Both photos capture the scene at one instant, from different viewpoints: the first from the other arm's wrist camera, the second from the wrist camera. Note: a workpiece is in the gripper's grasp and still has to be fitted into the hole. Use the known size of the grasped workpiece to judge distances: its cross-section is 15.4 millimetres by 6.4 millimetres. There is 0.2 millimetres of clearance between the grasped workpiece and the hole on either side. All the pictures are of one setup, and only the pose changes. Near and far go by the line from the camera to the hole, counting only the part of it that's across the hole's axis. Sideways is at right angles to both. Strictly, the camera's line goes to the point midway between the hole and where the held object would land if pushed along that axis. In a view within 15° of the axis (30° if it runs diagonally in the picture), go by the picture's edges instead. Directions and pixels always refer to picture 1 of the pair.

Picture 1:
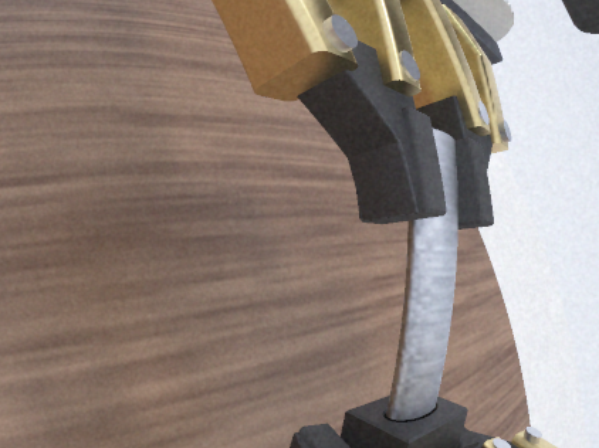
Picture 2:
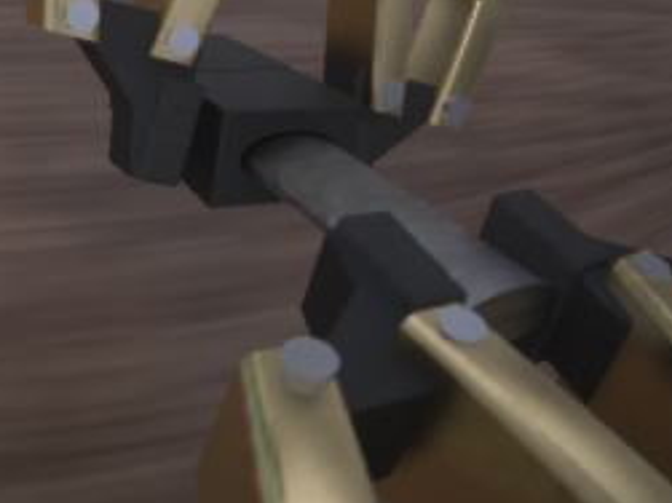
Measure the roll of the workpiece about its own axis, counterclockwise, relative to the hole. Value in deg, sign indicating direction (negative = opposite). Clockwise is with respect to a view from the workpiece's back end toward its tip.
0
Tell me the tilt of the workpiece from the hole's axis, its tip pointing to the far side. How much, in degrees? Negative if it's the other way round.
0
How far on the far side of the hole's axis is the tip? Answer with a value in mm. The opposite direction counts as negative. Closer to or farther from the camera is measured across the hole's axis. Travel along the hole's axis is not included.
0
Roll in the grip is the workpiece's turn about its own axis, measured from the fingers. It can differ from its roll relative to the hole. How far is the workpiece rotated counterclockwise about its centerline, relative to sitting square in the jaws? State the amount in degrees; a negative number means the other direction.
0
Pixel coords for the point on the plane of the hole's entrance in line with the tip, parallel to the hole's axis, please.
[411, 409]

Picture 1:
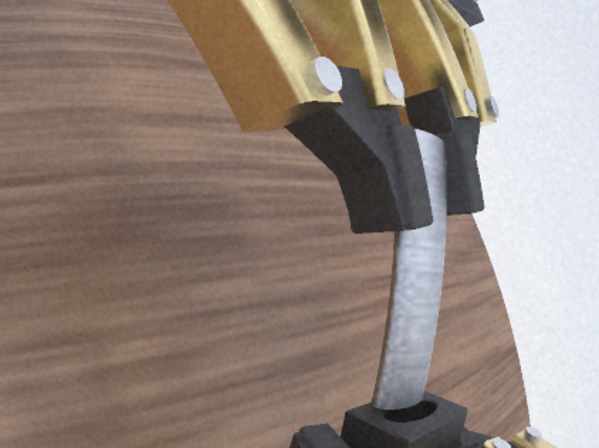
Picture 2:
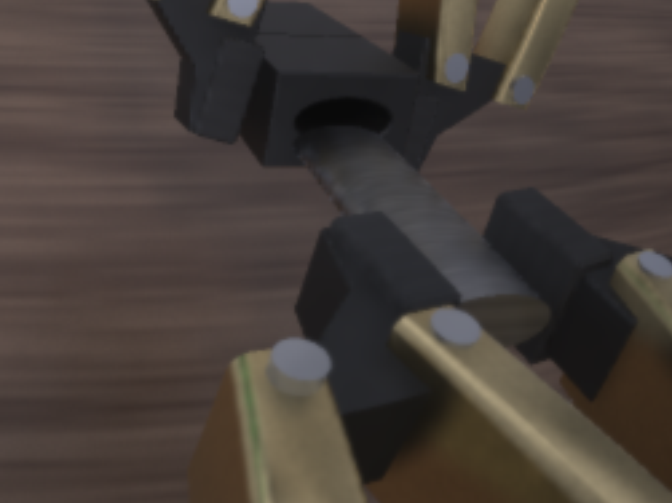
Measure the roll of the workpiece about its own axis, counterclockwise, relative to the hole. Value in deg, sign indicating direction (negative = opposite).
-2
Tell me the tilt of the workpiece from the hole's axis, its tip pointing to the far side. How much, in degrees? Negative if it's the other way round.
-2
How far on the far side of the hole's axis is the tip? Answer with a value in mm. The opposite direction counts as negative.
2
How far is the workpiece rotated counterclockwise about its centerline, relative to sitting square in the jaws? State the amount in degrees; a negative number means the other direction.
-2
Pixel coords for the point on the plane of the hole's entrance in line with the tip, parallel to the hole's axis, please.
[397, 402]

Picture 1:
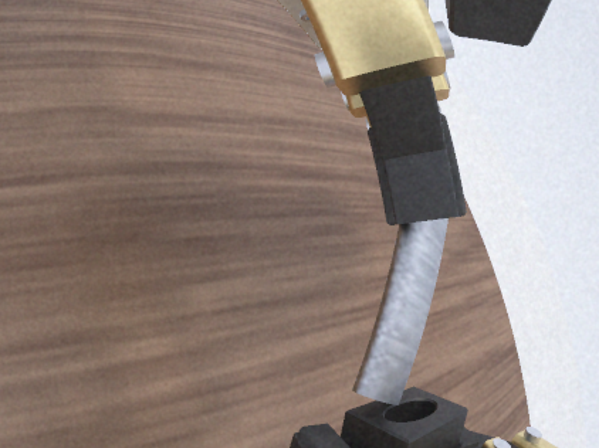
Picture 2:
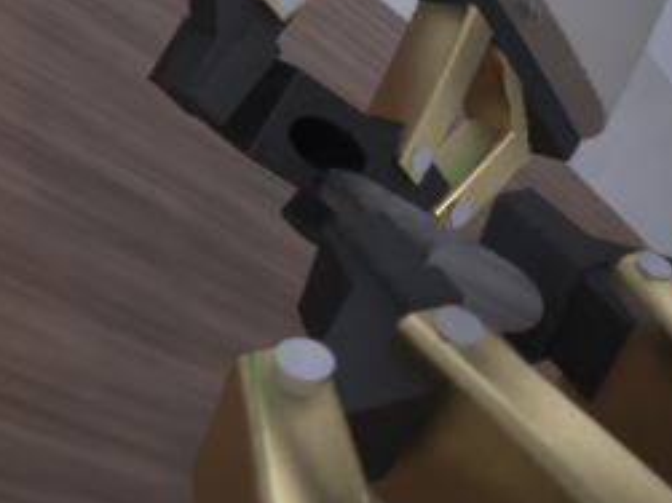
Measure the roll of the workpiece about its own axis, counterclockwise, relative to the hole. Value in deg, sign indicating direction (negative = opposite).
4
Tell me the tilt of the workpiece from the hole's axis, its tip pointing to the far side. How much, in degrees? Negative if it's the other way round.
-16
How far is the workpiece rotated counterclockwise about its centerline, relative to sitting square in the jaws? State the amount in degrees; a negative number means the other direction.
-27
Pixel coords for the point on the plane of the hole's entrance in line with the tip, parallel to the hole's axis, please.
[373, 411]

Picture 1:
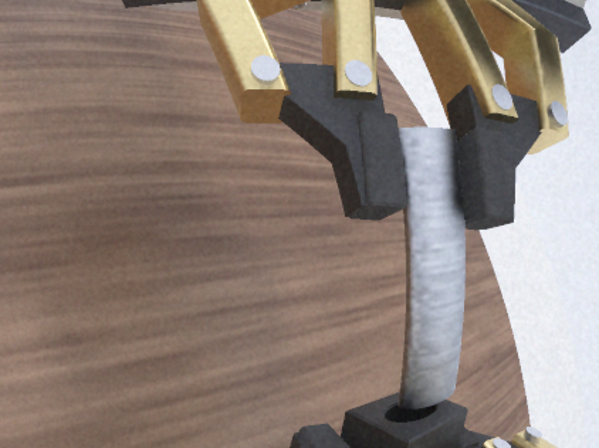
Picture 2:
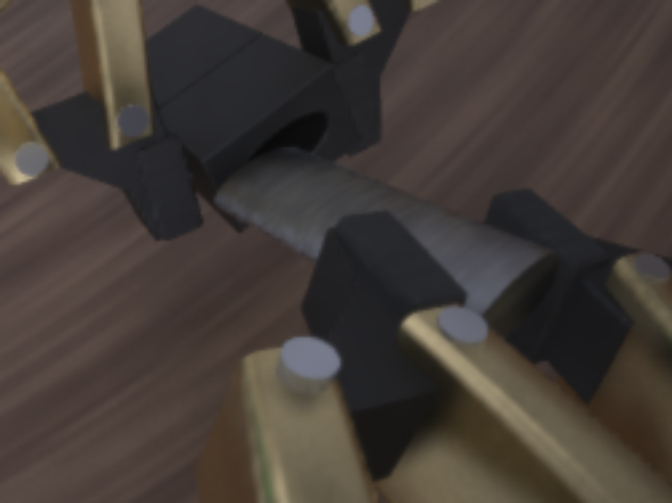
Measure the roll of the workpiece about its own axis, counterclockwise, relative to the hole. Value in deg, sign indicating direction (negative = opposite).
-13
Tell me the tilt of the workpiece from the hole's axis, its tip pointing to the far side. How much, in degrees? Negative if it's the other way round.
8
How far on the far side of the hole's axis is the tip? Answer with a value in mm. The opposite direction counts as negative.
5
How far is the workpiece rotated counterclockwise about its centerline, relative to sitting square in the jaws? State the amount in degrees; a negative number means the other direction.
22
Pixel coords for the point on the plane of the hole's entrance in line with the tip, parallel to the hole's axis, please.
[426, 402]
